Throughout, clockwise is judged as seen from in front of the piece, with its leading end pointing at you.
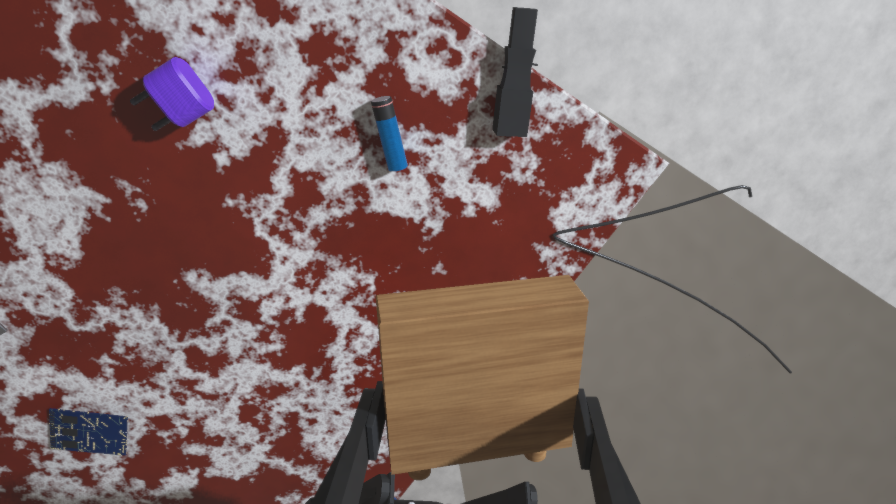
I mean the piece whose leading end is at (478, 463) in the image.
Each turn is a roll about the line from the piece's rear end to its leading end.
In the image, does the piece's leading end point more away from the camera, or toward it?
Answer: Away
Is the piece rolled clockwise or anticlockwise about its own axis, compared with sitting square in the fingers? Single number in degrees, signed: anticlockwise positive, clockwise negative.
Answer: -14
